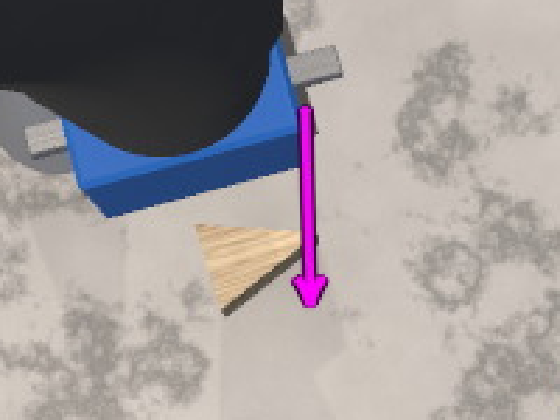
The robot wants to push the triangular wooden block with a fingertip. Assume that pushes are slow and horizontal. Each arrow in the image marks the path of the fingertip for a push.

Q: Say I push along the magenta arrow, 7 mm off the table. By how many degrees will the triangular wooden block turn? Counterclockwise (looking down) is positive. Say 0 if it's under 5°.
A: -59
